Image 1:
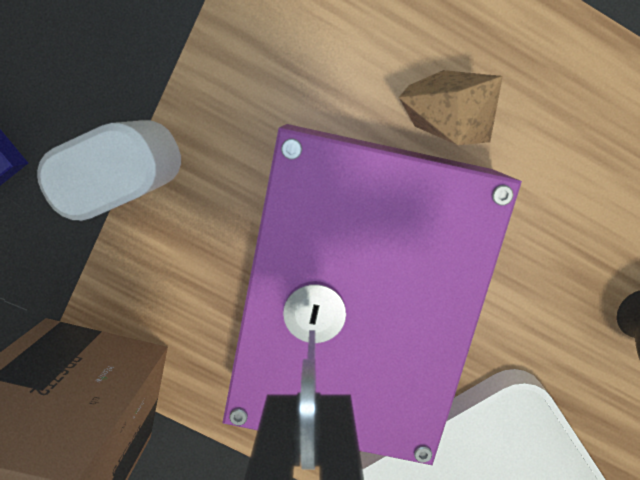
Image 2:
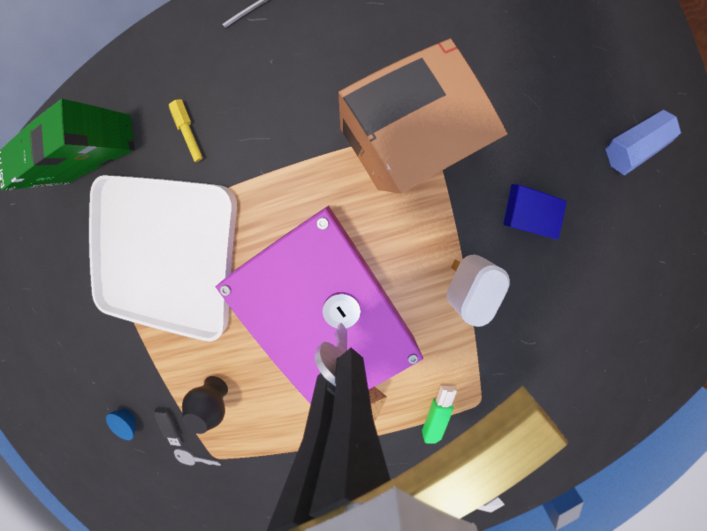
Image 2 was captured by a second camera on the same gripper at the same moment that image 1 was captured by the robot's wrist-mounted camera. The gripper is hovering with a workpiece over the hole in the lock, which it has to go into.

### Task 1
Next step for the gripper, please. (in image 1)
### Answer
Turn the workpiece 12 degrees clockwise, as seen from its tail end. Then slide it straight in.
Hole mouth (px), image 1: (314, 314)
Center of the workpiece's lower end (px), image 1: (312, 336)
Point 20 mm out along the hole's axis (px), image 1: (312, 340)
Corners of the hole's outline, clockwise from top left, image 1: (313, 303), (320, 305), (315, 325), (308, 323)
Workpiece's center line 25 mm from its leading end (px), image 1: (310, 378)
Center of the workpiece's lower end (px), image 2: (341, 324)
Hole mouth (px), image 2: (341, 311)
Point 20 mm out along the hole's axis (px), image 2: (341, 327)
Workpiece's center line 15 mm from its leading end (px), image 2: (340, 338)
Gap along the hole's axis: 17.1 mm
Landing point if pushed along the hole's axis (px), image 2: (341, 311)
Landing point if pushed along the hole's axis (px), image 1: (314, 314)
